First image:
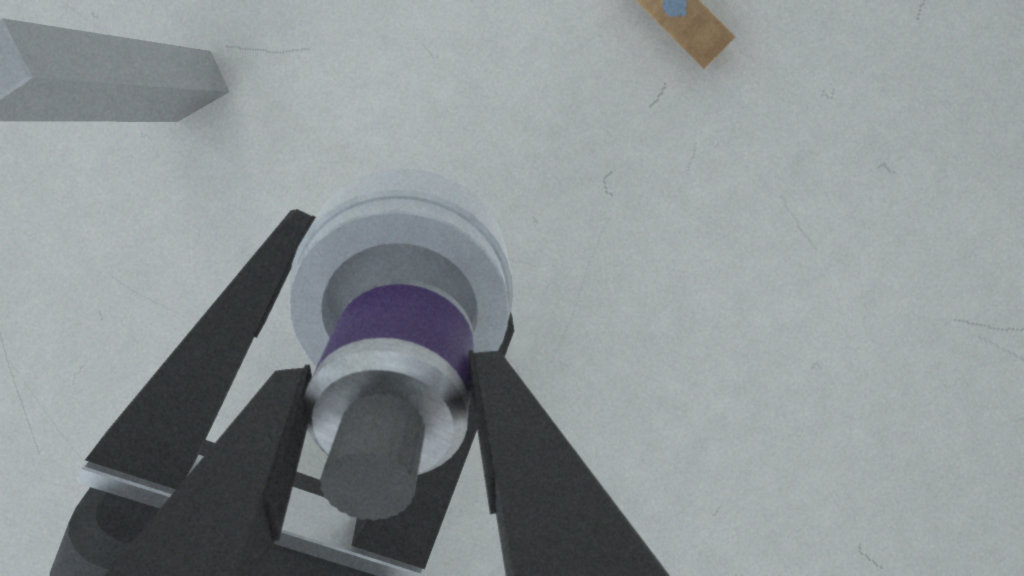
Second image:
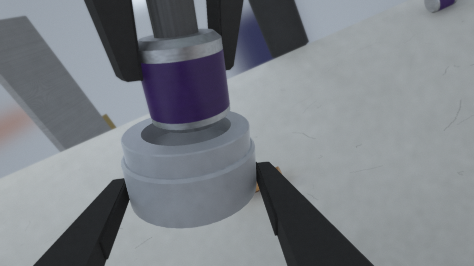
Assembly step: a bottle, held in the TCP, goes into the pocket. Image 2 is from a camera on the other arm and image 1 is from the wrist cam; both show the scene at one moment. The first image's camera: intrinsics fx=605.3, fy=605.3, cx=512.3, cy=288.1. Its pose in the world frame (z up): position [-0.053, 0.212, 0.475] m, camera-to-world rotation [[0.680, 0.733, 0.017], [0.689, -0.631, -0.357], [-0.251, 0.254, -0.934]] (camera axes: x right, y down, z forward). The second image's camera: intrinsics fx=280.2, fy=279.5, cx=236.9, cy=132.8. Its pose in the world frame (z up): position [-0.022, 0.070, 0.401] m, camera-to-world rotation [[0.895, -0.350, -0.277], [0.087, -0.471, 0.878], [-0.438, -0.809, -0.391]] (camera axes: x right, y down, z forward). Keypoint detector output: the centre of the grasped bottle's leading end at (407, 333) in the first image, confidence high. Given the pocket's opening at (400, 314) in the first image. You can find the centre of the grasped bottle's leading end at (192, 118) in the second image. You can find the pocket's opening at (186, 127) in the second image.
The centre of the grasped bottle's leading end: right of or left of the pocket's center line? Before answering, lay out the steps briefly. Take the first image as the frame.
Leading end at (407, 333), pocket at (400, 314)
Gap along the axis ≈ 3.3 mm
Pushed straight in, it lands at (409, 324)
Its miss has a component of 9.6 px right
Scale that way ≈ 5.23 px/mm
Offset = 9.6 / 5.23 = 1.8 mm
So: right

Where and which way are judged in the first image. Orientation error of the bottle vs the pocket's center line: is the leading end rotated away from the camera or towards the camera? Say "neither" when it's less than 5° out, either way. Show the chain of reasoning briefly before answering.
If it were straight, the bottle would be seen about 31° from end-on
It's seen about 34° from end-on
Its back end leans 34 - 31 = 3° away from the camera, so its leading end points towards the camera
So: neither

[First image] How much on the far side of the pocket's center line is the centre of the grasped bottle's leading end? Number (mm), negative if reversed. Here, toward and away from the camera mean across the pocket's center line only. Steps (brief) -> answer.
The first image: leading end at (407, 333), pocket at (400, 314)
The second image: leading end at (192, 118), pocket at (186, 127)
Let g be the gap along the axis, d the offset away from the first image's camera, and s the offset to the right in the first image
s ≈ 1.8 mm
In the first image it looks 3.3 mm out along the axis: 0.49 g + 0.87 d - 0.01 s = 3.3
In the second image it looks 2.6 mm out along the axis: 0.94 g - 0.33 d + 0.08 s = 2.6
Solving: g = 3.3 mm, d = 2.0 mm
So: 2.0

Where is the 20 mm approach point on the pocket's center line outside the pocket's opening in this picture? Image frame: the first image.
(391, 373)

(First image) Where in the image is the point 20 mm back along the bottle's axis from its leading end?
(390, 400)

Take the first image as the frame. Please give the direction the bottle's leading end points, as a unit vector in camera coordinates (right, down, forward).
[-0.01, -0.48, 0.88]

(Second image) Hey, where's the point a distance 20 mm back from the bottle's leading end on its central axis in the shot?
(180, 56)

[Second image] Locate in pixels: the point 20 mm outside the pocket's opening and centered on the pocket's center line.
(178, 66)

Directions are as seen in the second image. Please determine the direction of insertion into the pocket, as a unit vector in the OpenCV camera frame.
[0.06, 0.92, 0.38]

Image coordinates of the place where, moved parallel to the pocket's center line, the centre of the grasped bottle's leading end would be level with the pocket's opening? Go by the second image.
(193, 127)

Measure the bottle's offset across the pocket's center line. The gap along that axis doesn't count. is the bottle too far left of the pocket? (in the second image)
no

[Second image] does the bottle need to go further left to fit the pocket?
yes
